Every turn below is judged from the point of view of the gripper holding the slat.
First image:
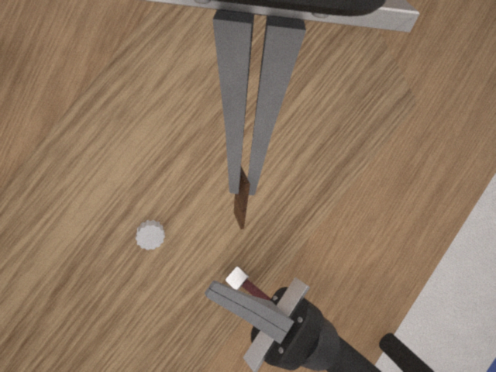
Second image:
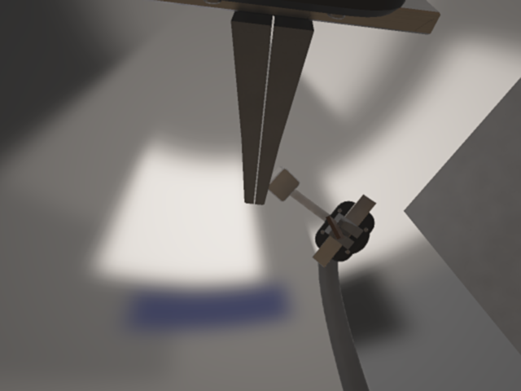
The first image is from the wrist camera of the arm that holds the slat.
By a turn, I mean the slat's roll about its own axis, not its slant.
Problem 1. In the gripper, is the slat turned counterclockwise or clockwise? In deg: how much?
25° counterclockwise

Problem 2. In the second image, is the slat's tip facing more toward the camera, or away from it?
Toward
